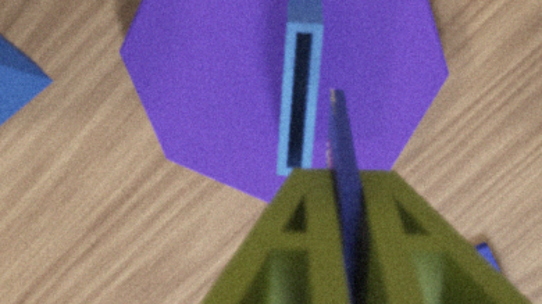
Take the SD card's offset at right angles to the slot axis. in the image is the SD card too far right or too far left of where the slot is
too far right
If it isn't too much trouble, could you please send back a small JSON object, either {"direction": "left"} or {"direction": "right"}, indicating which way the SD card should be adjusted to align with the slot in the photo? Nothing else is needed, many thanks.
{"direction": "left"}
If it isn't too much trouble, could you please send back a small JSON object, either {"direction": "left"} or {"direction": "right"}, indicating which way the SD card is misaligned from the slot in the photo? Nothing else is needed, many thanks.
{"direction": "right"}
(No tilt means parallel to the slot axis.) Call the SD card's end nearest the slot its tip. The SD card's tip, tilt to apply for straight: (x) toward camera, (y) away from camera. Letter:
x
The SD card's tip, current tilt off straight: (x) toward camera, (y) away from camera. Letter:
y
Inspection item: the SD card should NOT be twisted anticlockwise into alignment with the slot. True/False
True
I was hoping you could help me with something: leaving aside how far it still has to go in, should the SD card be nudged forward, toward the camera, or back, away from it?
forward
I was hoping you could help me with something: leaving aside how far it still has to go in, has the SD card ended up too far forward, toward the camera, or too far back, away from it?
back
